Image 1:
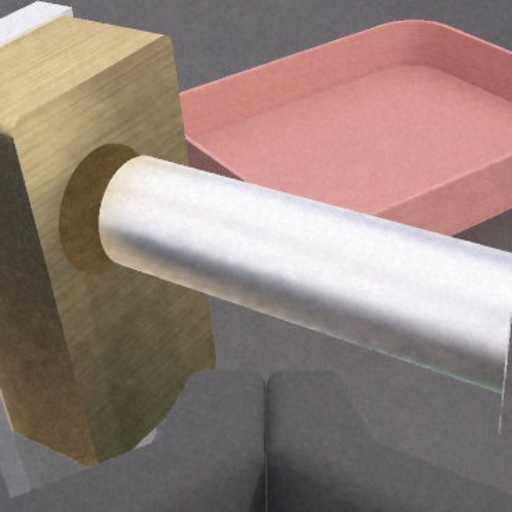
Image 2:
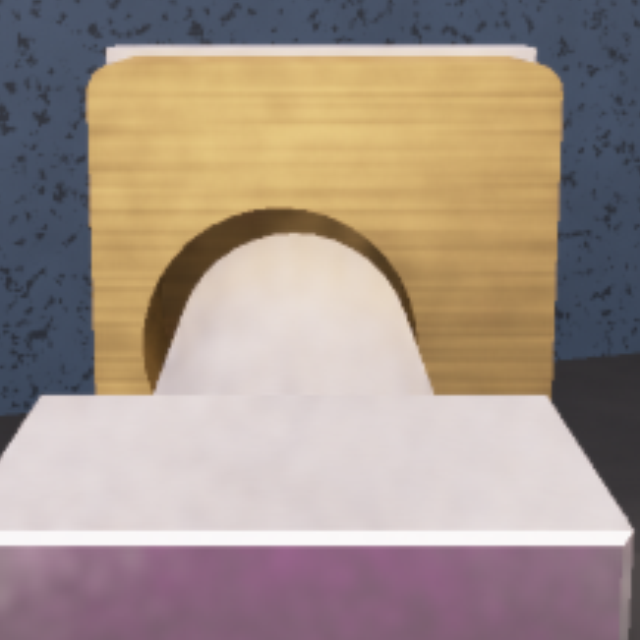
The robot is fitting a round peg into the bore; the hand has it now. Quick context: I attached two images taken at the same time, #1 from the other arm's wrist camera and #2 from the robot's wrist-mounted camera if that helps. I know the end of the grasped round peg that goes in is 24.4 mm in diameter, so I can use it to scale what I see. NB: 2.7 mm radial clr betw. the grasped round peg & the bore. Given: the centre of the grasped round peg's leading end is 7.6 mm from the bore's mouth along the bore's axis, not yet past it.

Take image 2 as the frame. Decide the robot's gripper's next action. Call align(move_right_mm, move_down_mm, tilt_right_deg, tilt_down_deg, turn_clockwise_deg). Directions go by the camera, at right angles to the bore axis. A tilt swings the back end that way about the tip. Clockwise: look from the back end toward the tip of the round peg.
align(-1.5, 0.9, 0, 0, 0)
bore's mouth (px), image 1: (106, 210)
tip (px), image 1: (136, 211)
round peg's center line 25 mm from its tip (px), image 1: (229, 239)
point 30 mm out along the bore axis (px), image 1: (215, 243)
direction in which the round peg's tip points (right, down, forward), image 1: [-0.83, -0.30, 0.47]
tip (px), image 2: (293, 350)
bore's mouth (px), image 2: (280, 345)
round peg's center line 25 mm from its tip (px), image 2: (293, 398)
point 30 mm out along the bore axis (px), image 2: (277, 403)
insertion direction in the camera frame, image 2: [0.00, -0.26, 0.97]
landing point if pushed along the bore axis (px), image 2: (293, 337)
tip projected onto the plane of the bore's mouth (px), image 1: (110, 203)
